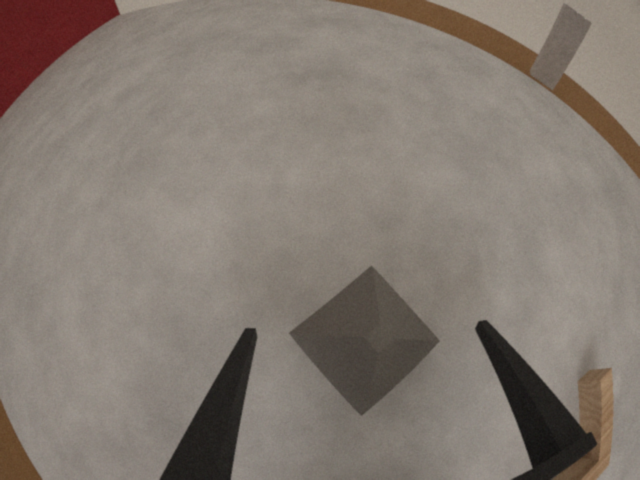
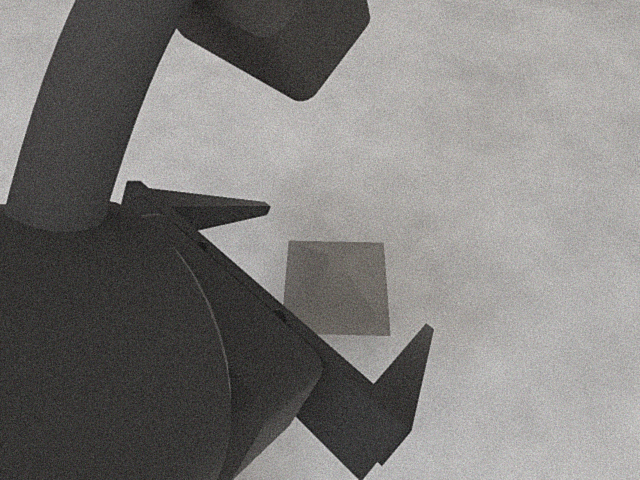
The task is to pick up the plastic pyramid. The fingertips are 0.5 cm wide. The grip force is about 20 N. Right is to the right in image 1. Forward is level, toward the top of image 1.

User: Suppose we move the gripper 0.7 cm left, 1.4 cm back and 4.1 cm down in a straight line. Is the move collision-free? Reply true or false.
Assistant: false
